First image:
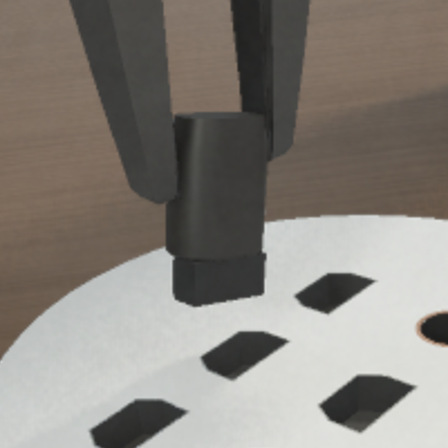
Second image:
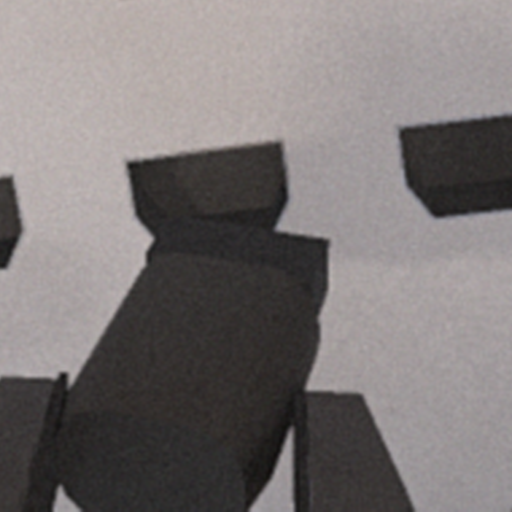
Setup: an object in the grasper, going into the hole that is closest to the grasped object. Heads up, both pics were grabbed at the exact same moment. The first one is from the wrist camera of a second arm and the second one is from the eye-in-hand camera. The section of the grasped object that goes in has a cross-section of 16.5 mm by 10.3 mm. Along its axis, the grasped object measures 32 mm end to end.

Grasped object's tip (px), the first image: (213, 295)
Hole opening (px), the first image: (240, 352)
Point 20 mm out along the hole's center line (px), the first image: (232, 260)
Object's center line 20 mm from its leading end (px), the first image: (216, 186)
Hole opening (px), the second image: (210, 198)
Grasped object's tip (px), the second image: (248, 269)
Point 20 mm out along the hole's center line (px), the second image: (202, 283)
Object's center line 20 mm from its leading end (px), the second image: (191, 388)
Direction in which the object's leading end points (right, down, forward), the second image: [0.30, -0.29, 0.91]
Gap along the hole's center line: 14.0 mm
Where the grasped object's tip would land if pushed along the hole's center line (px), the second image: (250, 211)
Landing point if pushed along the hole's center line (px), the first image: (219, 358)
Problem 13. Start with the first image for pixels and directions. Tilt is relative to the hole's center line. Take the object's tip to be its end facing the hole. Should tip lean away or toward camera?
away
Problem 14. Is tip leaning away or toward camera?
toward
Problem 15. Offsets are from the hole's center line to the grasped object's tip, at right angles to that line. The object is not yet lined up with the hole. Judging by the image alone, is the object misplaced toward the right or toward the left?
Toward the left
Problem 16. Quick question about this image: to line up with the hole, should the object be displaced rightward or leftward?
It should be displaced rightward.
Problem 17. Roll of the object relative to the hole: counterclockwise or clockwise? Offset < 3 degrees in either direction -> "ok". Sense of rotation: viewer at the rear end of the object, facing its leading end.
Clockwise
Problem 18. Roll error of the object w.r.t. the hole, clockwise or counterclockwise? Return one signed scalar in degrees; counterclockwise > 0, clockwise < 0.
-10
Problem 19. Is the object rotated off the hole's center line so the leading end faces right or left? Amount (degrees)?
8 degrees left
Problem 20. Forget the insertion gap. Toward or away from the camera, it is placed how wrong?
Too much toward the camera
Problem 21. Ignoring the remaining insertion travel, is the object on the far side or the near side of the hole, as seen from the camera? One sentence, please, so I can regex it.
It is on the near side.
